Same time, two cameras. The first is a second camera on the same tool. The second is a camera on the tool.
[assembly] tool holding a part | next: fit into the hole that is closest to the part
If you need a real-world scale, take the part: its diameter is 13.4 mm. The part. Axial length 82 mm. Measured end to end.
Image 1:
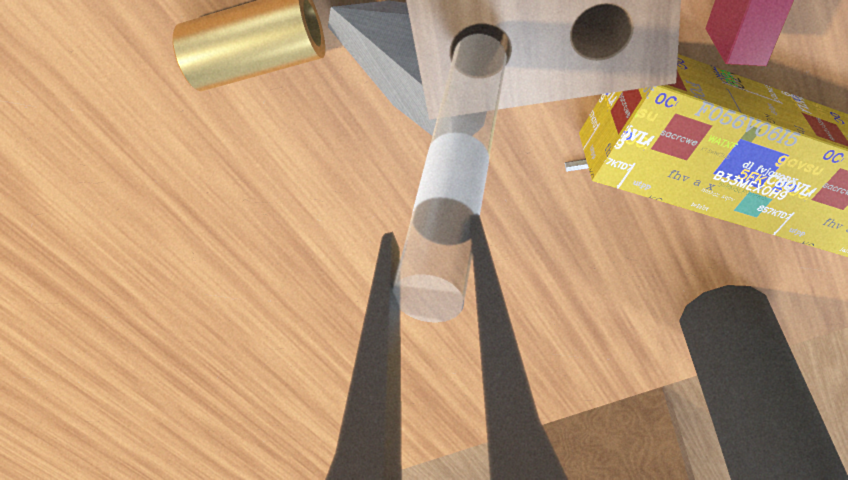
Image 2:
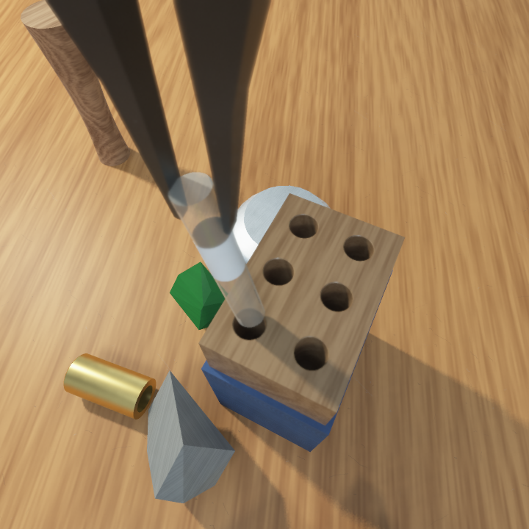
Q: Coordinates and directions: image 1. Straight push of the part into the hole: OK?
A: Not yet. Swing the part's back end 11° to the right, pivoting on its tip. Shift the part 2 mm further from the camera. Then push it straight in.
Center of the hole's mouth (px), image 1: (480, 51)
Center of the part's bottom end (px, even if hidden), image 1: (480, 55)
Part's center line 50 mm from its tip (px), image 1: (452, 183)
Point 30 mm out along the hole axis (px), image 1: (489, 115)
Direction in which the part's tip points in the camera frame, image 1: [0.17, -0.71, 0.69]
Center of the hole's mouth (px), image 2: (249, 323)
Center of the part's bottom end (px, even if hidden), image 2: (251, 314)
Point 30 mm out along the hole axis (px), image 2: (246, 296)
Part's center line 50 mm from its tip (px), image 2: (221, 252)
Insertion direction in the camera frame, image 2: [0.00, 0.50, 0.87]
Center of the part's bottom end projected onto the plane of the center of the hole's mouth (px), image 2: (251, 319)
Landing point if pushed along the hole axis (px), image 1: (479, 43)
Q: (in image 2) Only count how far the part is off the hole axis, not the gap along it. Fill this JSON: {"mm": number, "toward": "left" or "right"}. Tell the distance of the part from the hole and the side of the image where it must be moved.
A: {"mm": 1, "toward": "left"}
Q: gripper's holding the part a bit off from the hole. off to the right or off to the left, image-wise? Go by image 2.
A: to the right
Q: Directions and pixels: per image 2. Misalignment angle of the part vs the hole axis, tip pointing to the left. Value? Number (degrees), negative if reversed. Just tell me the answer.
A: -10
